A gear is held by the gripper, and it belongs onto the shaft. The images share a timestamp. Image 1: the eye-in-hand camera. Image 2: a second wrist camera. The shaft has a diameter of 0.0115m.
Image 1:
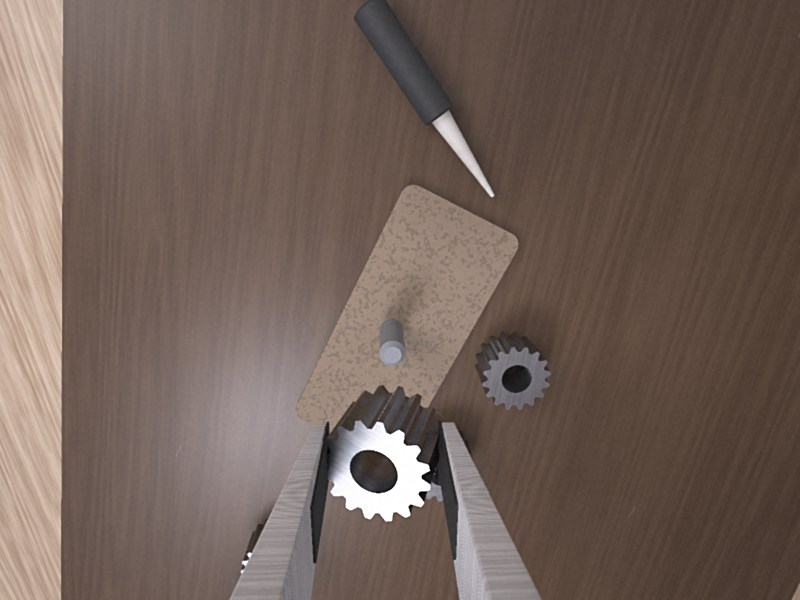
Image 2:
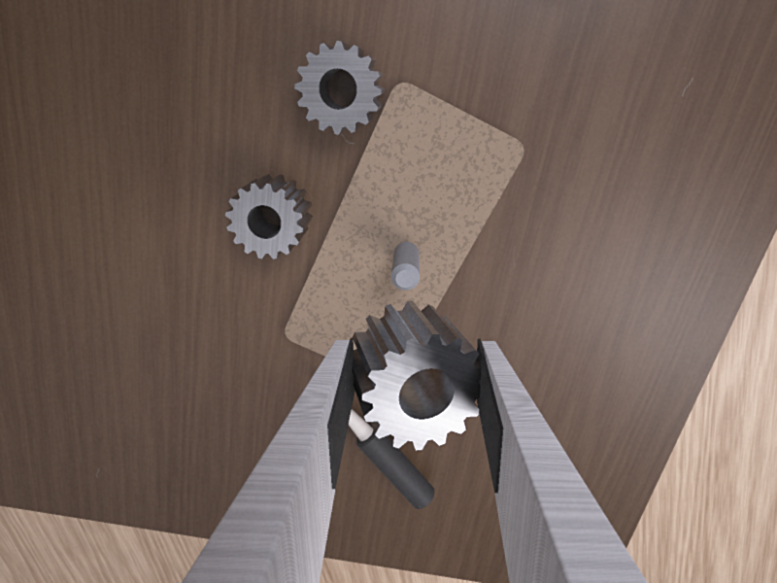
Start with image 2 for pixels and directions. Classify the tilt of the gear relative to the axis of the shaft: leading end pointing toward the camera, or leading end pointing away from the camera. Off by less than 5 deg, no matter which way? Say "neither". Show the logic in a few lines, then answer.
Leading end at (403, 354)
20 mm back along its center line: (424, 390)
If it were straight, that would be at (401, 393)
The difference has a component of 2.7 px toward the camera
At about 3.4 px/mm, that's 2.7 / 3.4 = 0.8 mm
Its rear end leans asin(0.8 / 20) = 2° that way, so its leading end points away from the camera
=> neither
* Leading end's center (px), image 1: (394, 431)
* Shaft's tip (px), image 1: (392, 354)
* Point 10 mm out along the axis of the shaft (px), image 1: (393, 364)
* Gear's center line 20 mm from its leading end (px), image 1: (375, 468)
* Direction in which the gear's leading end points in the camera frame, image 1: [0.26, -0.30, 0.92]
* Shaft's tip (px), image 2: (405, 279)
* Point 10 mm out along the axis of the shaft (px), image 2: (404, 288)
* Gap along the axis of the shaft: 61.9 mm
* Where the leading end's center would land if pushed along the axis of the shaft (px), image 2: (406, 277)
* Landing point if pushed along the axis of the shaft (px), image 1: (391, 356)
